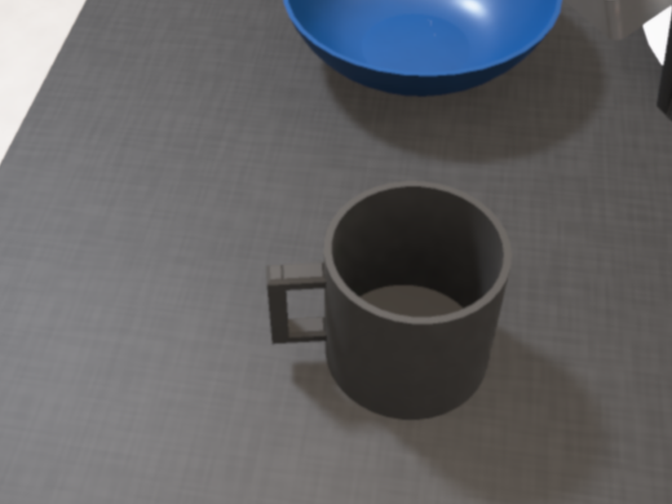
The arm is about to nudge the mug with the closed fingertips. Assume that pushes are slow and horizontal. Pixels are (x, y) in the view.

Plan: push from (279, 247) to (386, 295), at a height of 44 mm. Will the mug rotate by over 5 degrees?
No.
